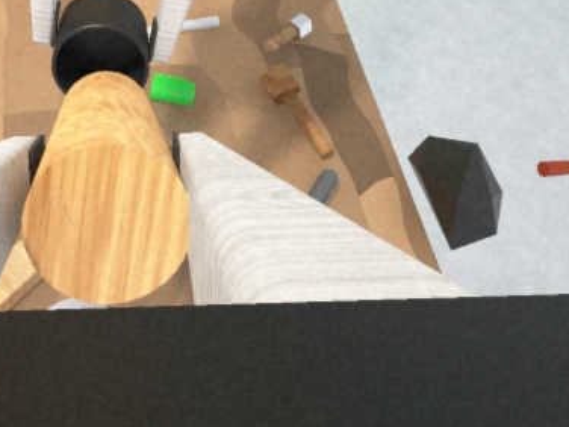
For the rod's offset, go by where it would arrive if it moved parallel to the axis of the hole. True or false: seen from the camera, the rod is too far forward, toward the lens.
False
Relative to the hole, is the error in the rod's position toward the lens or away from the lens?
Away from the lens
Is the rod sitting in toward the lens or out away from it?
out
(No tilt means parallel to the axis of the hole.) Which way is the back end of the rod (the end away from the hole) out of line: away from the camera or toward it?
Toward it
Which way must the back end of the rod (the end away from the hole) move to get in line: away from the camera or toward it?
Away from the camera
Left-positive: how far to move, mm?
3 mm
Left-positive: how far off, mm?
-3 mm
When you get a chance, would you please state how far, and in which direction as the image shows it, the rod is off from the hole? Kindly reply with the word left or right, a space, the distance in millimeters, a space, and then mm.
right 3 mm
